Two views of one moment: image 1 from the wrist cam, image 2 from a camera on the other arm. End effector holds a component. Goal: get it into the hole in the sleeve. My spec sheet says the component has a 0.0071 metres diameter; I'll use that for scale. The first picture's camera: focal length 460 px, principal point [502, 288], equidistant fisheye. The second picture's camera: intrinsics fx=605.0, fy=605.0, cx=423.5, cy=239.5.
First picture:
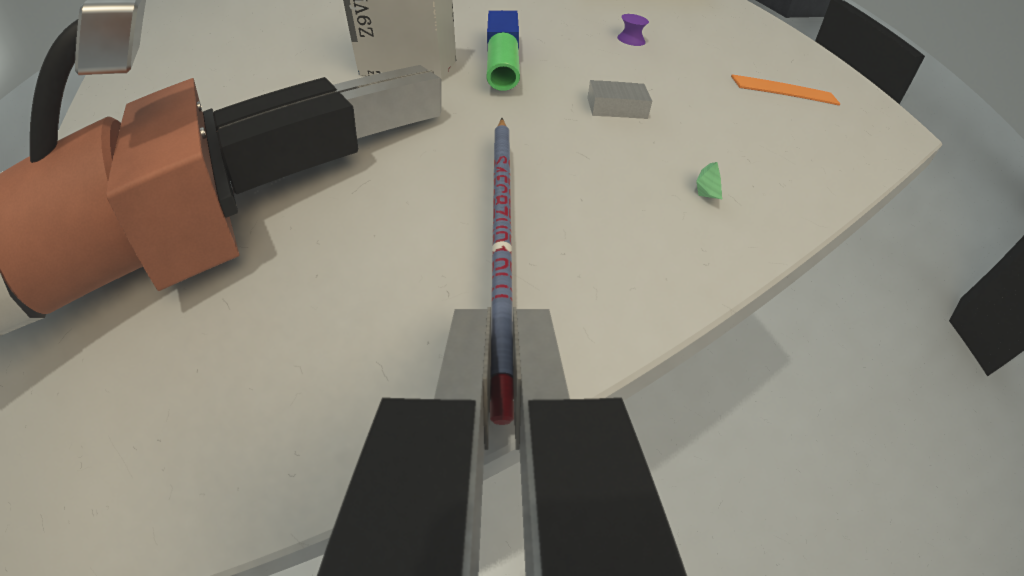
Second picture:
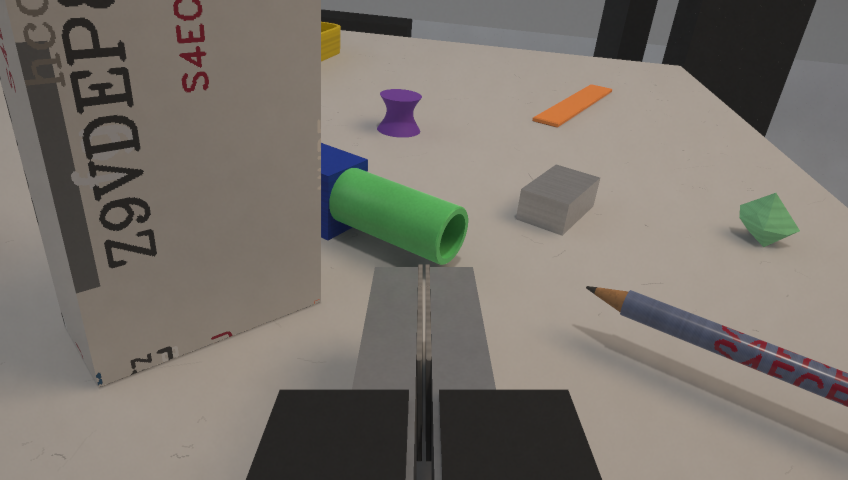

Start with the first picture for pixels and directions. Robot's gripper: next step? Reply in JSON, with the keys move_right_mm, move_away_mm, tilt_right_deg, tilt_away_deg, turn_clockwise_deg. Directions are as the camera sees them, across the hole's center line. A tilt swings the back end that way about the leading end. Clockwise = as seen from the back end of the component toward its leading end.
{"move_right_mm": 0.7, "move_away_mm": 1.2, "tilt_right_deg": 0, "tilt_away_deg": 0, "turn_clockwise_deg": 0}
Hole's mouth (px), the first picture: [503, 77]
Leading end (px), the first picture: [502, 118]
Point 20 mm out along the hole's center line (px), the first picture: [503, 95]
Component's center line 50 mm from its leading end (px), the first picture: [502, 187]
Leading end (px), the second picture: [586, 287]
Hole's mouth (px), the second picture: [452, 236]
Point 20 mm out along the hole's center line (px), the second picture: [511, 259]
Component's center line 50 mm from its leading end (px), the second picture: [791, 367]
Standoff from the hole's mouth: 43 mm
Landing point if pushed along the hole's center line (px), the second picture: [452, 233]
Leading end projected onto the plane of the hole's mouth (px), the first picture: [502, 75]
